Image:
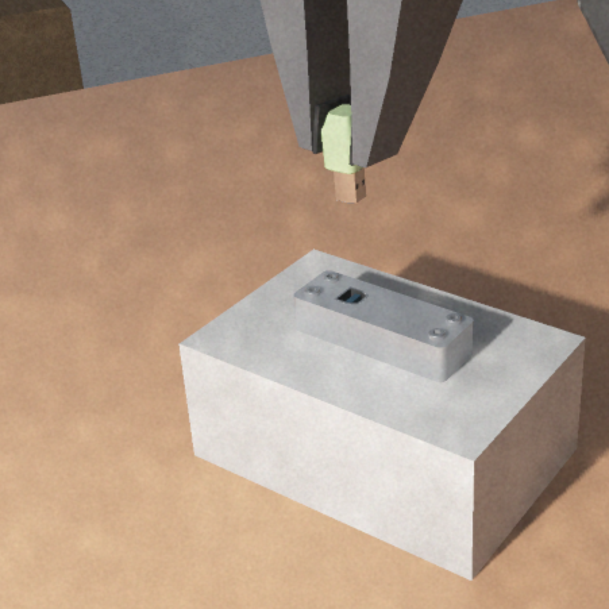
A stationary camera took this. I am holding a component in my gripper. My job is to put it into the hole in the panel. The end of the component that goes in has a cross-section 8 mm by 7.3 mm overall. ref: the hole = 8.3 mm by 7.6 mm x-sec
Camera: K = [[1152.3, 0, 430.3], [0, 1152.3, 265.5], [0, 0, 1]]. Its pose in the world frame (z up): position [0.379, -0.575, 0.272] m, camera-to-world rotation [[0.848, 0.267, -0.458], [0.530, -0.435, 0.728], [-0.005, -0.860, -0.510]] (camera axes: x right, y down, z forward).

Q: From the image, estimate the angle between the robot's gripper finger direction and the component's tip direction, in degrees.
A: 9.3°
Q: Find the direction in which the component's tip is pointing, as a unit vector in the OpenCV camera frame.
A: [0.04, 0.87, 0.49]
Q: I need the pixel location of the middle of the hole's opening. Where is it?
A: [352, 296]
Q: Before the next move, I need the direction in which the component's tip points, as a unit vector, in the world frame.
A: [0.05, 0.00, -1.00]
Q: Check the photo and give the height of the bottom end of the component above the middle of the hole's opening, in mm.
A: 36 mm
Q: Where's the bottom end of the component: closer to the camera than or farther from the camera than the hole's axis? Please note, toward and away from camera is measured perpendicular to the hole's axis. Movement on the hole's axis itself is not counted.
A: Farther
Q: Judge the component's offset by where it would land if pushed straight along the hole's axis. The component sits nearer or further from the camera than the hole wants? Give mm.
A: Further, 3 mm.
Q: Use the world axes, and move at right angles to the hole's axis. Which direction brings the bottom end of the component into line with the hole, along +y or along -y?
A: -y
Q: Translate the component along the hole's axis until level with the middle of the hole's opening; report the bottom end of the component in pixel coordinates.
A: [356, 292]
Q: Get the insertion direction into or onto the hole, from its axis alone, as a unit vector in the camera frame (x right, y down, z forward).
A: [0.00, 0.86, 0.51]
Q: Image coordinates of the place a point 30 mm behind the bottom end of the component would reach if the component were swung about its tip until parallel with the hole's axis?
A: [348, 113]
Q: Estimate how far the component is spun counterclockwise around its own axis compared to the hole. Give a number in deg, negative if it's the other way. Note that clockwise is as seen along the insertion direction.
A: 0.0
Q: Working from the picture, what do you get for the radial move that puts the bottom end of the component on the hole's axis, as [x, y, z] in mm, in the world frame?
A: [0.4, -2.9, 0.0]
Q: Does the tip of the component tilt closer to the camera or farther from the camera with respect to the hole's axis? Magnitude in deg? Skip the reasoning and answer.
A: Closer, 1.6°
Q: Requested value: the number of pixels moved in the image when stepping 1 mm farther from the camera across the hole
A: 1.6
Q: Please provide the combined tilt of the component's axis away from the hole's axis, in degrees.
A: 2.6°
